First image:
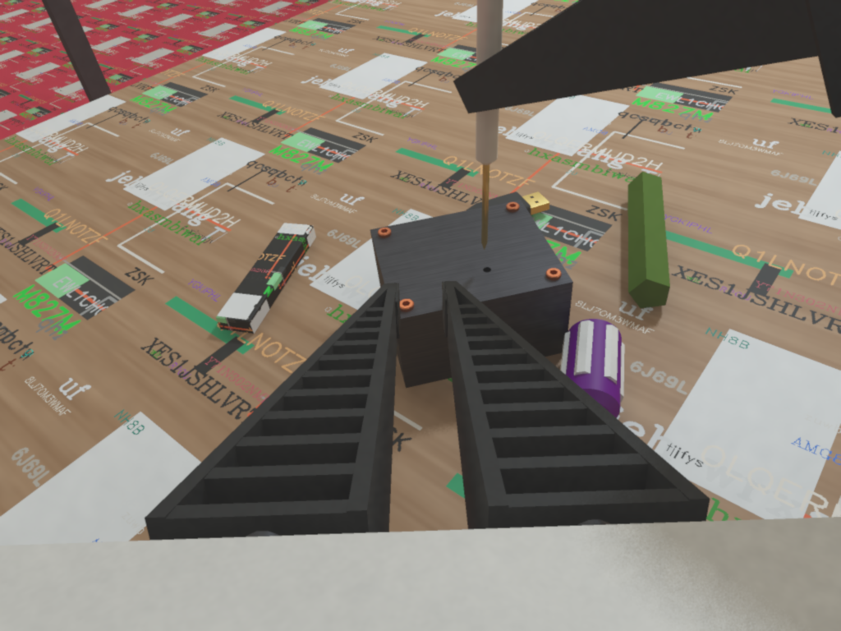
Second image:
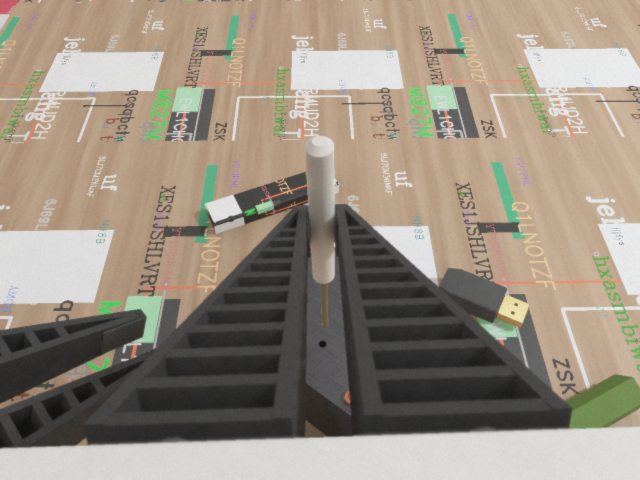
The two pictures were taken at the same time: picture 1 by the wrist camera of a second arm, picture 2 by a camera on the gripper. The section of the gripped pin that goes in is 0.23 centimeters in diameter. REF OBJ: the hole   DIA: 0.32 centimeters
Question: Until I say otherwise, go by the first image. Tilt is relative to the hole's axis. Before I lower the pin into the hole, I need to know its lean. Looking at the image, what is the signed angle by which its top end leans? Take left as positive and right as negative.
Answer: -2°
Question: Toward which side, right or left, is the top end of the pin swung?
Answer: right
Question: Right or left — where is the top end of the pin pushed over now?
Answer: It is pushed over to the right.
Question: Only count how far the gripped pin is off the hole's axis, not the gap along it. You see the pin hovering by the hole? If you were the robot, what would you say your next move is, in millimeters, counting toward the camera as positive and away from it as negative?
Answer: +2.0 mm
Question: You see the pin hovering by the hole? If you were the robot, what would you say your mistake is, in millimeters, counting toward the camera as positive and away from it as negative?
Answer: -2.0 mm
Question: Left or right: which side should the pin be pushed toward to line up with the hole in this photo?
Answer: right
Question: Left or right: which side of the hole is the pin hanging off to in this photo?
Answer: left
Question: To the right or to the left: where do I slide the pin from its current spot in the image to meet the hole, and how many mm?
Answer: To the right, 0.9 mm
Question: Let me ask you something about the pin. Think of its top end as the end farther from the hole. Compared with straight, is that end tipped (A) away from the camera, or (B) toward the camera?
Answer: B
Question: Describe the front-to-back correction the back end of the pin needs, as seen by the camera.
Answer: Leaning away from the camera
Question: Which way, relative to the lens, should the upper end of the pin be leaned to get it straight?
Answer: Away from the lens
